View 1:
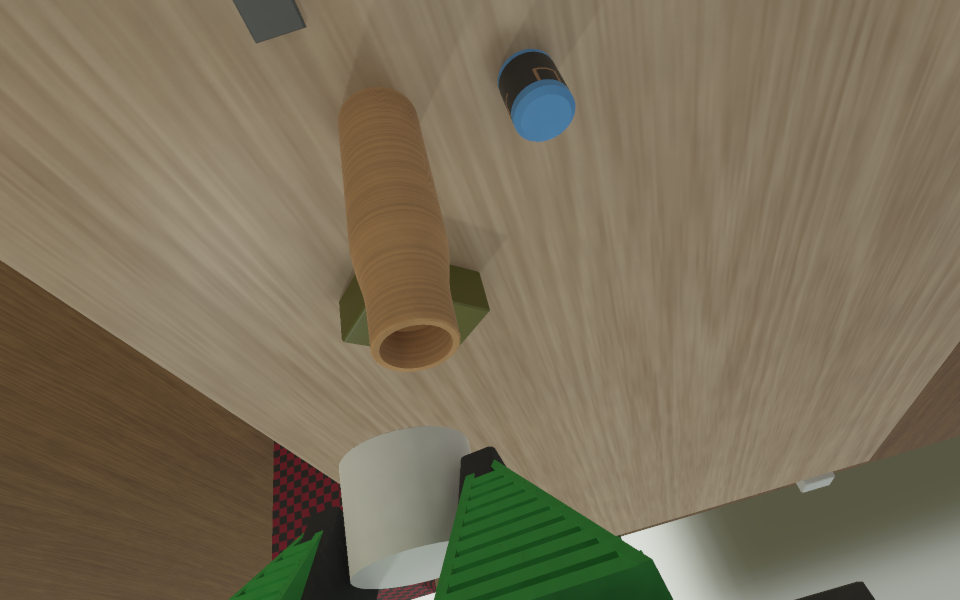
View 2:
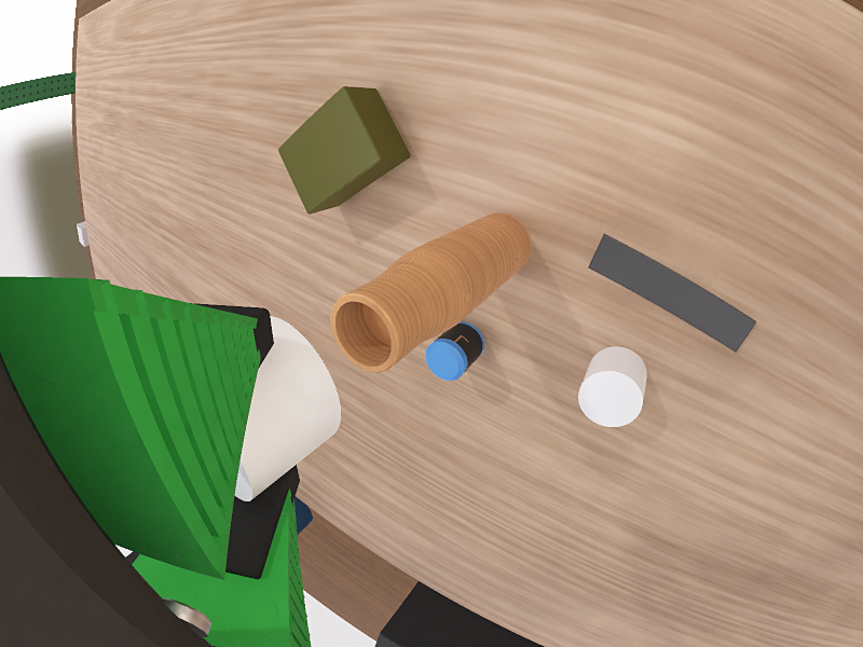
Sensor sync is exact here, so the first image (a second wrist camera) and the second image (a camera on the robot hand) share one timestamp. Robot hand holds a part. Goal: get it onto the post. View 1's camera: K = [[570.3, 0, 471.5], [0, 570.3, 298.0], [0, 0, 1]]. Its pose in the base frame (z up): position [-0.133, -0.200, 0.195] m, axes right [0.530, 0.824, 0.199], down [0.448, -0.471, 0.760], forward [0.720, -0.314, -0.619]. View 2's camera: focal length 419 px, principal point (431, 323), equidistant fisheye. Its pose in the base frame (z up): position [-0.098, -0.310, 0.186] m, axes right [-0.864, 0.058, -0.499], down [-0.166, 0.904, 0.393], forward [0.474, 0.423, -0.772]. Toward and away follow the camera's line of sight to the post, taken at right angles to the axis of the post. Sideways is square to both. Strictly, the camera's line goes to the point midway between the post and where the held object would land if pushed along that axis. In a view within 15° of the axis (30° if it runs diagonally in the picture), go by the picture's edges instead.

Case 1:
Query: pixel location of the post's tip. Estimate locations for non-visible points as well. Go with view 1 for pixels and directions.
(416, 347)
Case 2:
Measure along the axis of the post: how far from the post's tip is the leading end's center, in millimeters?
29.0 mm
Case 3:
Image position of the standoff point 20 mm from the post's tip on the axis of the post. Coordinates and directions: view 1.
(428, 418)
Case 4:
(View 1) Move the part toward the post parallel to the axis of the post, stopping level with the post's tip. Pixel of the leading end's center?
(390, 347)
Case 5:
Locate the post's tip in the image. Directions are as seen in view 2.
(361, 334)
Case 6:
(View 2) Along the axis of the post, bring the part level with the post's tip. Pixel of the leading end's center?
(375, 323)
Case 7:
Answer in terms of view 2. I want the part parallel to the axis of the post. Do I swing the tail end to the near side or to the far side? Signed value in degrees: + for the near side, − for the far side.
2.7
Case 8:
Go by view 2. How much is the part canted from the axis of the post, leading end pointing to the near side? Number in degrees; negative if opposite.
2.7
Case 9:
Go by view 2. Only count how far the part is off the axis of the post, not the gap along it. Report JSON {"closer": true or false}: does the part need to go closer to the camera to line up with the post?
{"closer": false}
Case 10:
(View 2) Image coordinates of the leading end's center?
(292, 379)
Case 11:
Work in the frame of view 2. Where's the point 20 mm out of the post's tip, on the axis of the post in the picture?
(308, 370)
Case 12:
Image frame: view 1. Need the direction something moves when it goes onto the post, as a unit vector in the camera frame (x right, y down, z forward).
[-0.20, -0.76, 0.62]
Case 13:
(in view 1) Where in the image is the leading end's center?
(405, 456)
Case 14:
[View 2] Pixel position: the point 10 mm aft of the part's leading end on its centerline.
(254, 403)
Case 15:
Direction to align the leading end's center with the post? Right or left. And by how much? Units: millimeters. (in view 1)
Right, 6.4 mm
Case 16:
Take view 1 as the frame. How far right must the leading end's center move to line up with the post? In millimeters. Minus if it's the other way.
6.4
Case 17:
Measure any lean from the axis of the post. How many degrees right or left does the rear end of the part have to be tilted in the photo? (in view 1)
2.1° left.
